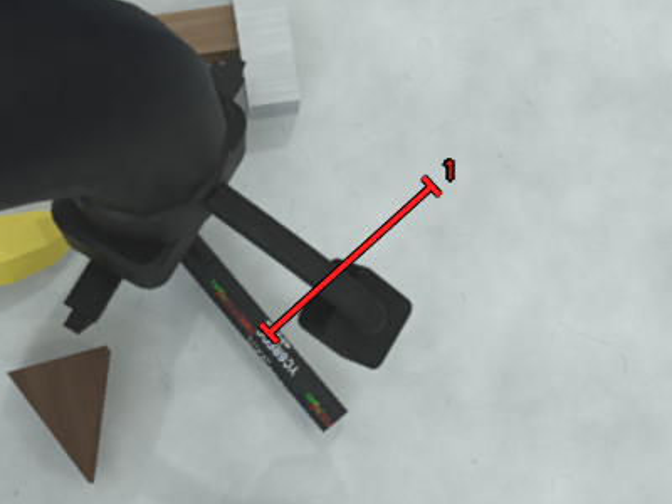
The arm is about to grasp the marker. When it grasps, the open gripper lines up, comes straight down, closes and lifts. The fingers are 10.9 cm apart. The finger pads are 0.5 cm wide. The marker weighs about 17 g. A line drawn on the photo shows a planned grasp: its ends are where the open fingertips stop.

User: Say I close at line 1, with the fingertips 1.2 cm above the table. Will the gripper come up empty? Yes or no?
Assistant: Yes
